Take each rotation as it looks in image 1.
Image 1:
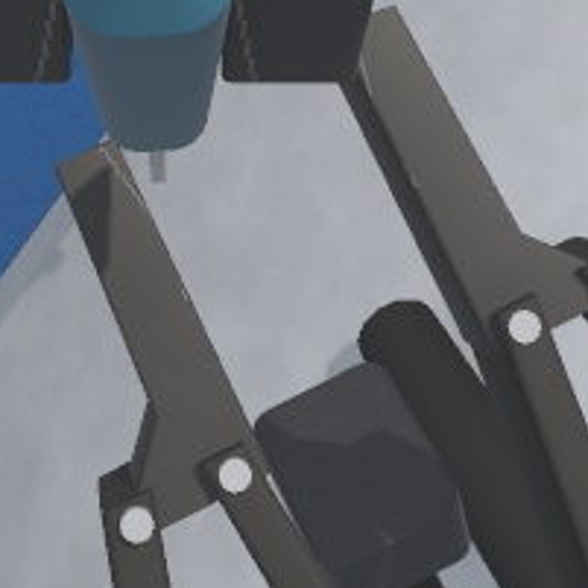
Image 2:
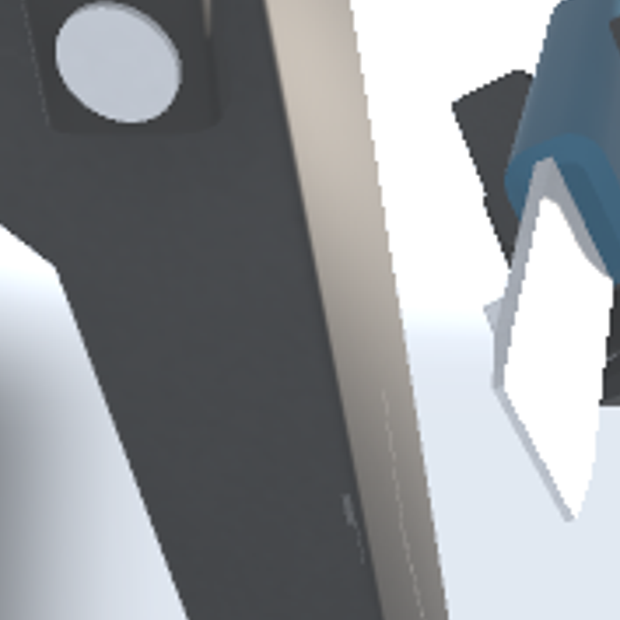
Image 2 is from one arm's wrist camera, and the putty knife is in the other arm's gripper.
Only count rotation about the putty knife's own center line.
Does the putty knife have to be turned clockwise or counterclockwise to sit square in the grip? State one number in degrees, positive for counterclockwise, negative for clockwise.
-3
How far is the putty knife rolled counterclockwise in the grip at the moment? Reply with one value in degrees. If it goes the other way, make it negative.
+3
